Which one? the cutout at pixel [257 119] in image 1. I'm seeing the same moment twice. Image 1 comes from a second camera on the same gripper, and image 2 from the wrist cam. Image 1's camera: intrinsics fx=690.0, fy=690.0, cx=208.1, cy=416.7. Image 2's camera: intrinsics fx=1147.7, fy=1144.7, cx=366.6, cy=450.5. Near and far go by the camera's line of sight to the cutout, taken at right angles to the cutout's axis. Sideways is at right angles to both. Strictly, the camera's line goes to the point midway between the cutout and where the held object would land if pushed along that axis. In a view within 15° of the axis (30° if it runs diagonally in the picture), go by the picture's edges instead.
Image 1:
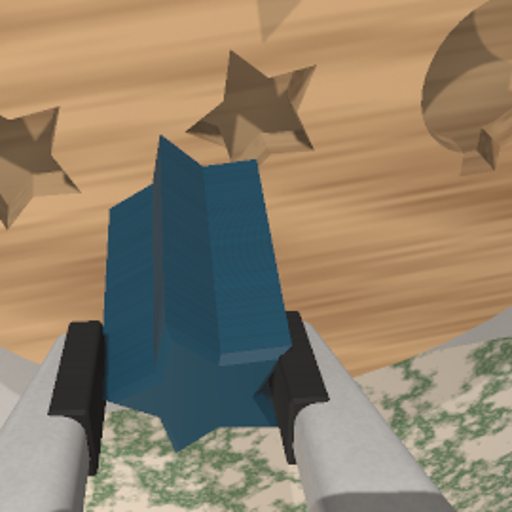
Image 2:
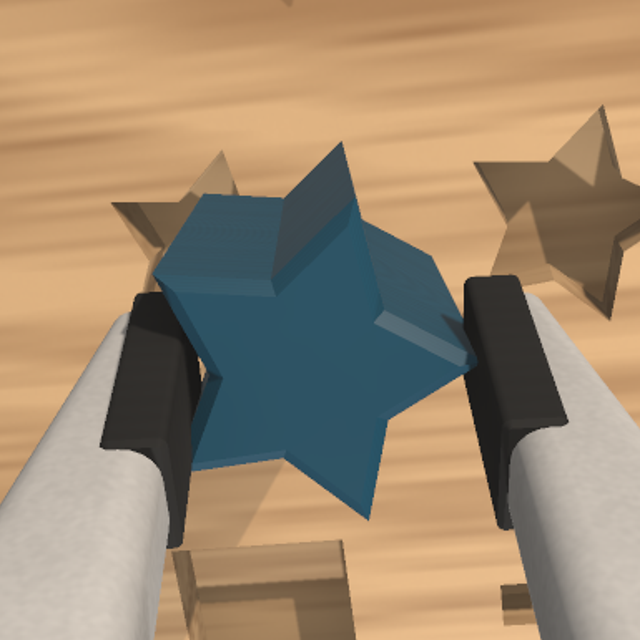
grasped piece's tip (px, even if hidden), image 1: (189, 201)
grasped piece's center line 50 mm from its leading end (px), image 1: (203, 392)
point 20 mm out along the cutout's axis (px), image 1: (279, 165)
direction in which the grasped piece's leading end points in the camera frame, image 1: [-0.06, -0.77, 0.63]
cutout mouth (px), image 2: (206, 255)
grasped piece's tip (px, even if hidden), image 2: (309, 259)
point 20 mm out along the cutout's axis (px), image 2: (176, 292)
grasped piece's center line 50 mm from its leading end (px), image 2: (307, 369)
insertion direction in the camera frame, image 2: [0.07, -0.40, 0.91]
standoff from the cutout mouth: 22.1 mm
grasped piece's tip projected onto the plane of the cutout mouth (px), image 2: (326, 222)
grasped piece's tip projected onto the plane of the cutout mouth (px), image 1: (174, 148)
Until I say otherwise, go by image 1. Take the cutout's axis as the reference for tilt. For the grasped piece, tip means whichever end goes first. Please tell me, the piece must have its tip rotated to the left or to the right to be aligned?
To the left.
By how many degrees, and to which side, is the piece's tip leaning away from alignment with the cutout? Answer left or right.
7 degrees, right
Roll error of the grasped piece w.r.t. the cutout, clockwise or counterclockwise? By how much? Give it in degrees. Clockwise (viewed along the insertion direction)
clockwise, 4°
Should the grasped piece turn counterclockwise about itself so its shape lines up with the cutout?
yes
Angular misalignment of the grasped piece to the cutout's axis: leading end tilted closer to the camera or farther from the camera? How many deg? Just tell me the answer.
0°
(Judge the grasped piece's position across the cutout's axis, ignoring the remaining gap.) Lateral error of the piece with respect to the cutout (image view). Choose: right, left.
Left
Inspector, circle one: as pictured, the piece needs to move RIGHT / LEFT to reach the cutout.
Right
